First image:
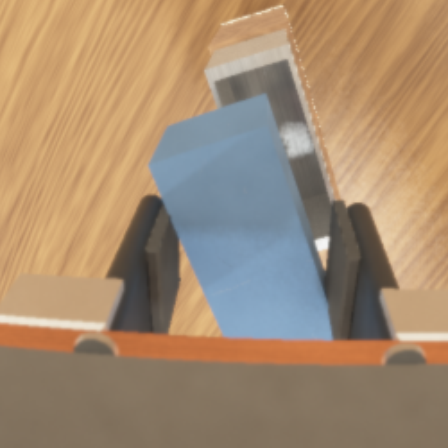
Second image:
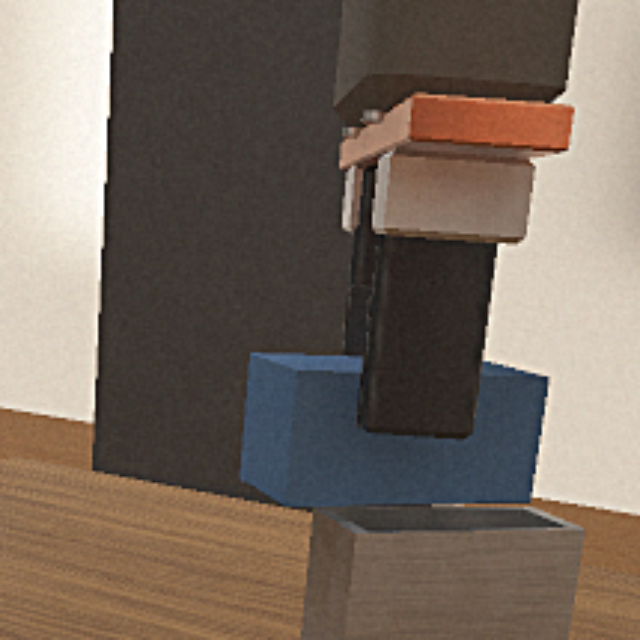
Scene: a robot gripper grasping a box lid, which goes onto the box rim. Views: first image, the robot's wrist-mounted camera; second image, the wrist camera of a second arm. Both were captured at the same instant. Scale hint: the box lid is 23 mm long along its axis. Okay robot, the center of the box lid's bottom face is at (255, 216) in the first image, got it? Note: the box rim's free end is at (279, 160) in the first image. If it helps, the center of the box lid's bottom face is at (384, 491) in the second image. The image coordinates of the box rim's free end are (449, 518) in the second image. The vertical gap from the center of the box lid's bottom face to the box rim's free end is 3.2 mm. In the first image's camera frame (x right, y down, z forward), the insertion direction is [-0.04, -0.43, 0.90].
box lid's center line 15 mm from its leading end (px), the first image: (255, 249)
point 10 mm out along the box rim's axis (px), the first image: (281, 178)
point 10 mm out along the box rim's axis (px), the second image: (456, 464)
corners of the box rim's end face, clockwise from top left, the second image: (313, 508), (530, 506), (585, 528), (355, 533)
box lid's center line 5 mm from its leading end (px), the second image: (387, 464)
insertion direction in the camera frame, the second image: [-0.07, 0.96, 0.27]
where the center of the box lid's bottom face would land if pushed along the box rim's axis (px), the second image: (382, 508)
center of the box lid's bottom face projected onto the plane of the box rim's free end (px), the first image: (255, 209)
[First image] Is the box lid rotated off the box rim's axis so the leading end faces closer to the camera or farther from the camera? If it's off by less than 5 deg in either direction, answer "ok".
ok
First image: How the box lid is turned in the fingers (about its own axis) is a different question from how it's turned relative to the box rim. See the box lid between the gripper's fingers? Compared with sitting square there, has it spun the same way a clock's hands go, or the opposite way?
It has spun the opposite way to a clock's hands, by 20.7°.
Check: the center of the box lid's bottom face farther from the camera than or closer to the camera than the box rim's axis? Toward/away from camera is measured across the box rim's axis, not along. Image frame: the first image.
farther
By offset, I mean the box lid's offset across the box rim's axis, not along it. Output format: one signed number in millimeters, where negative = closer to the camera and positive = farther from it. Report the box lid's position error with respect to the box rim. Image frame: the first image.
11.2
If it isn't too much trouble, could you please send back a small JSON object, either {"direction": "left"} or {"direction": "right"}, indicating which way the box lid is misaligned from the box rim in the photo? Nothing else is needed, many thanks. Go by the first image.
{"direction": "left"}
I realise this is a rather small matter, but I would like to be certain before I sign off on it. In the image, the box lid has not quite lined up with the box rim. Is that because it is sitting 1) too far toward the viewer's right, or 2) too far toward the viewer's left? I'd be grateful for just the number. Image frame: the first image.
2
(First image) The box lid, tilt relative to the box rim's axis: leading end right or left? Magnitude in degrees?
0.7 deg left
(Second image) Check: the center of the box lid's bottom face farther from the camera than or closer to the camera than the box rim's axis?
farther
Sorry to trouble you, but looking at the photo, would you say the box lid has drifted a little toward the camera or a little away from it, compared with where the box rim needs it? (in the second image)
away
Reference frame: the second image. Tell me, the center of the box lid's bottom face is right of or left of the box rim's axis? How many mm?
12.1 mm left
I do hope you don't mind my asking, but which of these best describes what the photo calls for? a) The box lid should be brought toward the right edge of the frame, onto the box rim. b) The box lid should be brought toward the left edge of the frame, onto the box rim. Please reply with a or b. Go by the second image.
a
